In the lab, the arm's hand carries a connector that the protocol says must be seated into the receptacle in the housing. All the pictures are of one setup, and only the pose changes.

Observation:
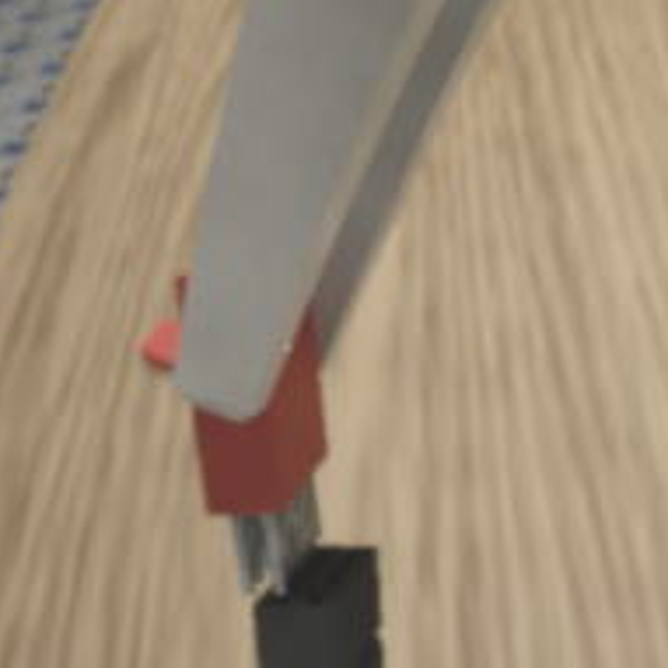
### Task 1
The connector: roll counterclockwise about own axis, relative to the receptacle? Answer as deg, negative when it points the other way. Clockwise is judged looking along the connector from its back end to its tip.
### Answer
4
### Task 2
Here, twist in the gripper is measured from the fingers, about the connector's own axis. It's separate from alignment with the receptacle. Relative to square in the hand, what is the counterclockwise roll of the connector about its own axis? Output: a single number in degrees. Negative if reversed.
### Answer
0
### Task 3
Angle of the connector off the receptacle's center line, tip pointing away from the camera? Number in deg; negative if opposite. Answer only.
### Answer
2
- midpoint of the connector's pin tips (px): (285, 563)
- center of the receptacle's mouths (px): (320, 573)
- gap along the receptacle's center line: 1 mm

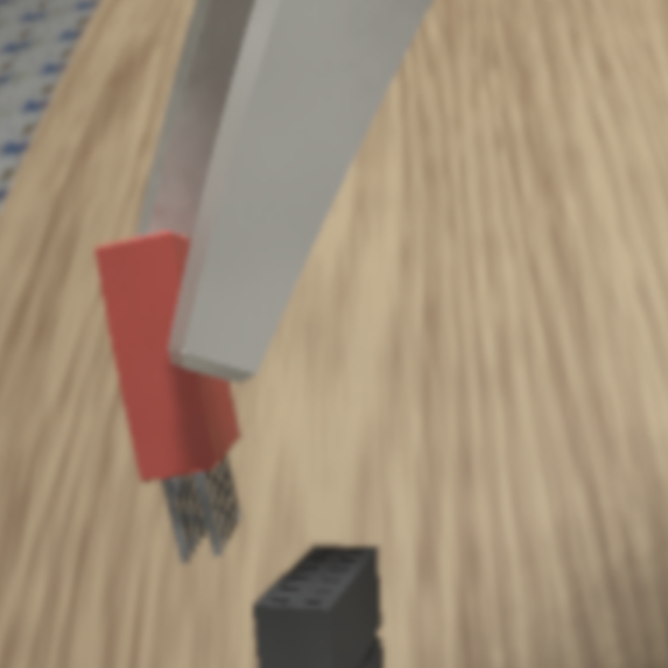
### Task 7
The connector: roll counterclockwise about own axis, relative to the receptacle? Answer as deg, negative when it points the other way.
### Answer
15
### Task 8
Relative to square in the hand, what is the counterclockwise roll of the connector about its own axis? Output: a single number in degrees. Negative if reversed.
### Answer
-23
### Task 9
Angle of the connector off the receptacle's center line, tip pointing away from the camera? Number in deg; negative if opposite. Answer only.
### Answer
-4
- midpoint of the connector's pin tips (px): (214, 538)
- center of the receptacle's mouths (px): (320, 573)
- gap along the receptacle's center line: 3 mm
